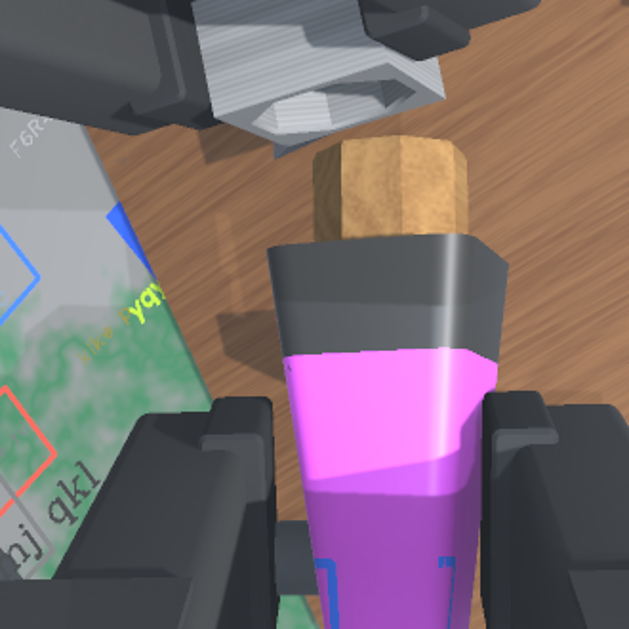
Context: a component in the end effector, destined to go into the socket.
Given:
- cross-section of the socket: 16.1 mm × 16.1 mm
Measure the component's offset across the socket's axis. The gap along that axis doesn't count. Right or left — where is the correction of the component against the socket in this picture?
Left
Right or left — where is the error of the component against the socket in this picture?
Right
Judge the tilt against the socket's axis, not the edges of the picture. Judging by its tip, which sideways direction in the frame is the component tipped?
Right
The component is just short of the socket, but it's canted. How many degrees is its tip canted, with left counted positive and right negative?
-10.3°
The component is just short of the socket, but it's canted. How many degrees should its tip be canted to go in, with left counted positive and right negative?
+10.3°
